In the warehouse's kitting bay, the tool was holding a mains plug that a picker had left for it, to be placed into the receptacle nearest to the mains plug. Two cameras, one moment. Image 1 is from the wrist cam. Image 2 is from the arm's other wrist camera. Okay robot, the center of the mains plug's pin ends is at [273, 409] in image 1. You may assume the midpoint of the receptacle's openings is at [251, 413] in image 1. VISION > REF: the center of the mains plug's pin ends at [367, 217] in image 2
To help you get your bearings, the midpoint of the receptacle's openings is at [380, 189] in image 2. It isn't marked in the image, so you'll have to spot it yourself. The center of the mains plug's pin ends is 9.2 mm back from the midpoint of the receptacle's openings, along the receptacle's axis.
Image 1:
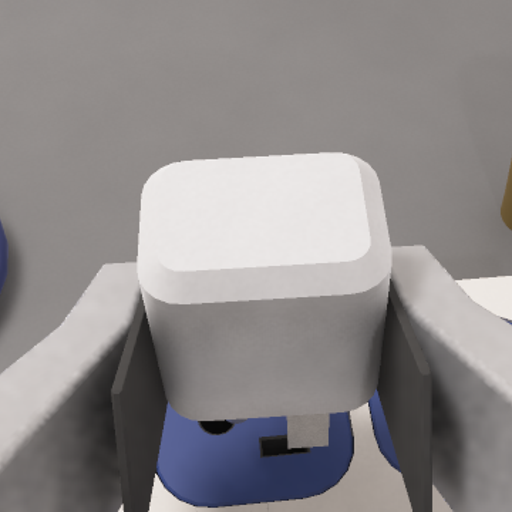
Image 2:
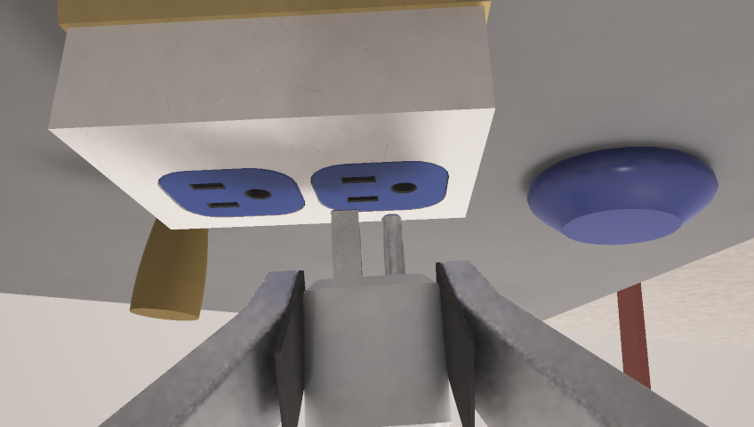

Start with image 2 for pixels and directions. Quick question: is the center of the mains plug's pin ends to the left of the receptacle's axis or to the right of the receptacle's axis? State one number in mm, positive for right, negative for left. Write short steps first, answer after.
Leading end at [367, 217], receptacle at [380, 189]
Gap along the axis ≈ 9.2 mm
Pushed straight in, it lands at [366, 182]
Its miss has a component of 14.1 px left
Scale that way ≈ 3.96 px/mm
Offset = 14.1 / 3.96 = 3.6 mm
Answer: -3.6
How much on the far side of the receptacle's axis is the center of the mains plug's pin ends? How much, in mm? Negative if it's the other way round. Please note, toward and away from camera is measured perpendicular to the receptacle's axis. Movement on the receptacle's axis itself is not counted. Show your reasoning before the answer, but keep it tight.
Image 2: leading end at [367, 217], receptacle at [380, 189]
Image 1: leading end at [273, 409], receptacle at [251, 413]
Let g be the gap along the axis, d the offset away from image 2's camera, and s the offset to the right in image 2
s ≈ -3.6 mm
In image 2 it looks 6.8 mm out along the axis: 0.92 g + 0.39 d + 0.01 s = 6.8
In image 1 it looks 0.5 mm out along the axis: 0.45 g + 0.89 d - 0.01 s = 0.5
Solving: g = 9.2 mm, d = -4.1 mm
Answer: -4.1
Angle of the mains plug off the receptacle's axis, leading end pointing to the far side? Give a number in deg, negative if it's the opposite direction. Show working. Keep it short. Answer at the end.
Leading end at [367, 217]
30 mm back along its center line: [374, 343]
If it were straight, that would be at [369, 343]
The difference has a component of 0.3 px to the far side
At about 0.6 px/mm, that's 0.3 / 0.6 = 0.5 mm
Its back end leans asin(0.5 / 30) = 1° that way, so its leading end points to the near side
Answer: -1
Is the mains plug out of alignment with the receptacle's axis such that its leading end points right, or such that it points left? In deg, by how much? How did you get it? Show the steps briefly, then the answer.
Leading end at [367, 217]
30 mm back along its center line: [374, 343]
If it were straight, that would be at [369, 343]
The difference has a component of 4.6 px right
At about 4.44 px/mm, that's 4.6 / 4.44 = 1.0 mm
Its back end leans asin(1.0 / 30) = 2° that way, so its leading end points left
Answer: Left, 2°
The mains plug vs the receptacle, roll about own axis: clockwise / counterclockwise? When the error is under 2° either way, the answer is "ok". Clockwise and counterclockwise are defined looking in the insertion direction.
Clockwise
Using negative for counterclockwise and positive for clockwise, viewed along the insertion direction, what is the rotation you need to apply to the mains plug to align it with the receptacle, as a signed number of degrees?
-3°
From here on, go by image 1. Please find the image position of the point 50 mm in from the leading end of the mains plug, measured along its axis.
[262, 210]
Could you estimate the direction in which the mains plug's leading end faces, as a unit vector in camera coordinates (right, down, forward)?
[0.02, 0.67, 0.74]
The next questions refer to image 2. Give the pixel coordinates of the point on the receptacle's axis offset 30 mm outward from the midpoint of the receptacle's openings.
[384, 305]
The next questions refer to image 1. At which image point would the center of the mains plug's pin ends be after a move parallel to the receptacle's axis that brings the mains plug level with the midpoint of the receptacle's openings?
[272, 434]
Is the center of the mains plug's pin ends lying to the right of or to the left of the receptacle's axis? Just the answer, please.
Right
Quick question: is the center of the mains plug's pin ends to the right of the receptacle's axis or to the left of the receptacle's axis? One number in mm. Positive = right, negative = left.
3.7
